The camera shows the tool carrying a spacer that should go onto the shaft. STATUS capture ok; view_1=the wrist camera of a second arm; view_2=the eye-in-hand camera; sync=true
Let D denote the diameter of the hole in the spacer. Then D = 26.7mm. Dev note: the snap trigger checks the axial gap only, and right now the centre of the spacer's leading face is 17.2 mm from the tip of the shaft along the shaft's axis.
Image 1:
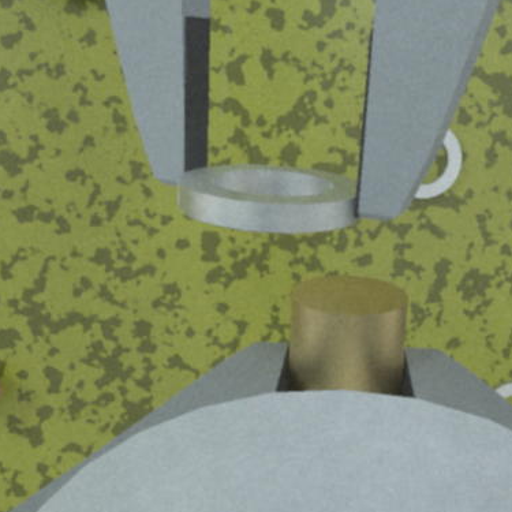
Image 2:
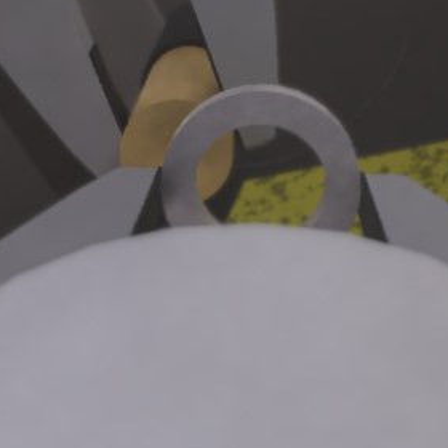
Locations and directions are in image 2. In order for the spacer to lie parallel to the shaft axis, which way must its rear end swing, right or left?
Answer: Right
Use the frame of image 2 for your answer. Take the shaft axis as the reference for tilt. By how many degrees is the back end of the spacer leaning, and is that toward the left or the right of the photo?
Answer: 3°, toward the left.
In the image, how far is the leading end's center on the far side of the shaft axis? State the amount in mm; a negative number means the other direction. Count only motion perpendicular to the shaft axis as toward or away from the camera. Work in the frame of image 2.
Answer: -1.6
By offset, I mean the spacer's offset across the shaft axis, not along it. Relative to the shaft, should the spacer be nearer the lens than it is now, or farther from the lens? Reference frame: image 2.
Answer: Farther
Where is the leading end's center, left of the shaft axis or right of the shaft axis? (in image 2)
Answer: Right
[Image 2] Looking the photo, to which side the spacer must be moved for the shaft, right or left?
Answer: Left
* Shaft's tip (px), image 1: (349, 293)
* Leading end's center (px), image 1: (271, 208)
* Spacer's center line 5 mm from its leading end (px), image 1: (272, 186)
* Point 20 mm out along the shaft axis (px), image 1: (353, 204)
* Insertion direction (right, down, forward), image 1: [-0.03, 0.95, 0.31]
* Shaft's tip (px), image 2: (176, 153)
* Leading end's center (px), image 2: (260, 177)
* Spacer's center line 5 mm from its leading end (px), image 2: (260, 186)
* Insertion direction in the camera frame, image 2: [-0.02, -0.23, 0.97]
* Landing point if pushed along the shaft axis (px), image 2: (258, 151)
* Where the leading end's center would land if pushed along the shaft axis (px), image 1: (270, 282)
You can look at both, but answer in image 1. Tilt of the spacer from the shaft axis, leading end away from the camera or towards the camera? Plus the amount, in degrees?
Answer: Away, 1 degree
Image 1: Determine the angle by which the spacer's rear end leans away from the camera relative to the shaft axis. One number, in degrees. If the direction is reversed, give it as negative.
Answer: -1
